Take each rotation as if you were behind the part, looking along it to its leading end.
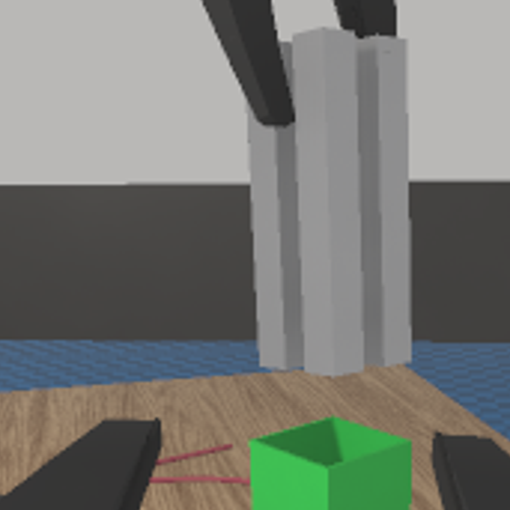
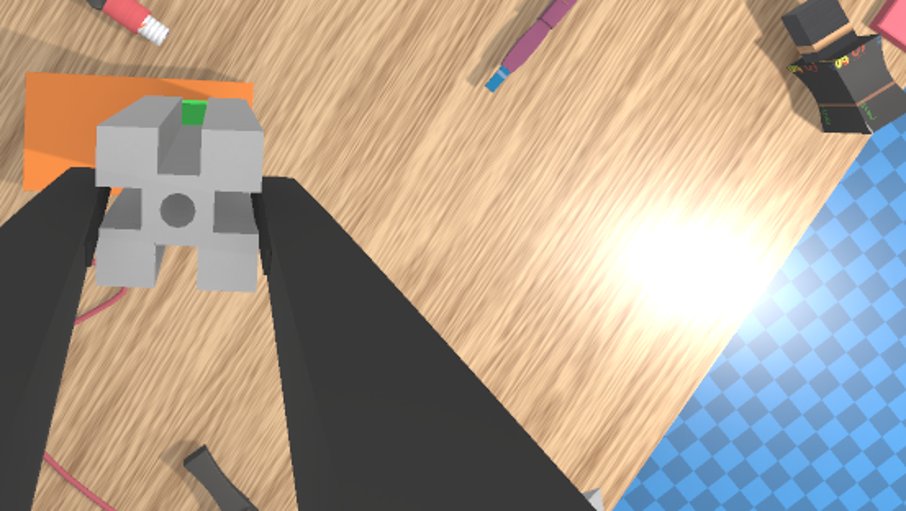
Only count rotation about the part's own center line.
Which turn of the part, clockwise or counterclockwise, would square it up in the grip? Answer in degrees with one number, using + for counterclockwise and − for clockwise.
-1
